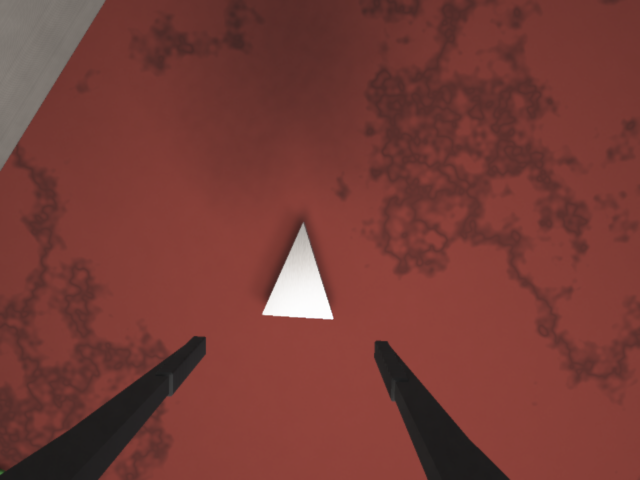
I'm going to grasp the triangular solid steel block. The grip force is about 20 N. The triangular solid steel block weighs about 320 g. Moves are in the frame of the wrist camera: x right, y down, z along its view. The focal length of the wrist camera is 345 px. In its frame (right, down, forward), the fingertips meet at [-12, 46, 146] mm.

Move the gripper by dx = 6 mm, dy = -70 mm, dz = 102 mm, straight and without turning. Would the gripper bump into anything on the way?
No.

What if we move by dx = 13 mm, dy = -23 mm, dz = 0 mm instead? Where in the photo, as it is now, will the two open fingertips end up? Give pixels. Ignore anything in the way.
[238, 289] and [405, 294]

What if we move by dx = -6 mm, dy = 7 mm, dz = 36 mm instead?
[217, 337] and [352, 340]

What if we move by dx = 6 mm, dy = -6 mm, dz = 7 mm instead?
[225, 327] and [384, 331]

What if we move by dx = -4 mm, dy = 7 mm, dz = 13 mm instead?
[206, 352] and [360, 356]

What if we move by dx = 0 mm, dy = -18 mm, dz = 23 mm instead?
[221, 294] and [366, 298]

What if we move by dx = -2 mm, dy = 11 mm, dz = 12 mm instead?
[210, 362] and [365, 366]

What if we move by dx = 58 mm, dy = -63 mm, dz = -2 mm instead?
[343, 195] and [513, 200]

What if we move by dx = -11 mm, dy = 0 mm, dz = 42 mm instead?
[211, 321] and [341, 325]
